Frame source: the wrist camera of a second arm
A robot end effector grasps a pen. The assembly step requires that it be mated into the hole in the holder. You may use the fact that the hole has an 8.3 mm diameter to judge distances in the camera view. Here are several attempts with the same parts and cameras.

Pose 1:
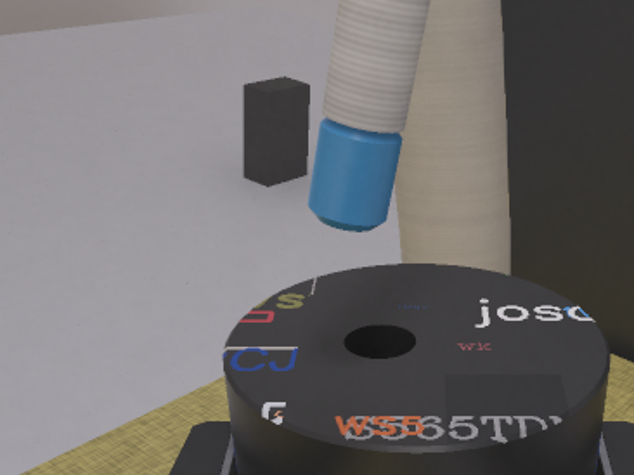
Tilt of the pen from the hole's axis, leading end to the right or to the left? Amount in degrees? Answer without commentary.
Left, 12.1 degrees
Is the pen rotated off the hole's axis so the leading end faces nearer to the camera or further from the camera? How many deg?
Nearer, 2.4 degrees
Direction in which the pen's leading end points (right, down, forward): [-0.21, 0.85, 0.49]

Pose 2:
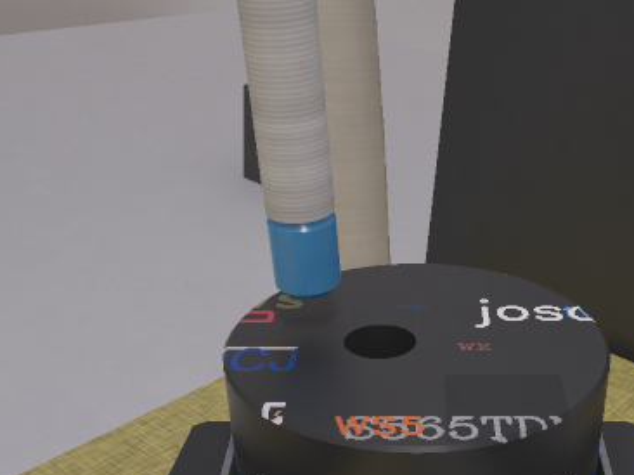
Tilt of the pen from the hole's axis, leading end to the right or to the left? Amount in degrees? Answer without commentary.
Right, 2.1 degrees
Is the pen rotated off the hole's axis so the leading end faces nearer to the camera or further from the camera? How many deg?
Further, 2.0 degrees
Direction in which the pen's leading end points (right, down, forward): [0.03, 0.81, 0.58]
